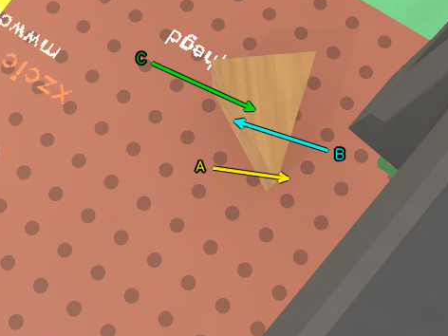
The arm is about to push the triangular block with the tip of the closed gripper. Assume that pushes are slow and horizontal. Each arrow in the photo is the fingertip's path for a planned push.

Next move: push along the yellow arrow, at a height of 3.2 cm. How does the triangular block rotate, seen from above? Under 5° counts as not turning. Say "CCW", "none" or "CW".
CCW
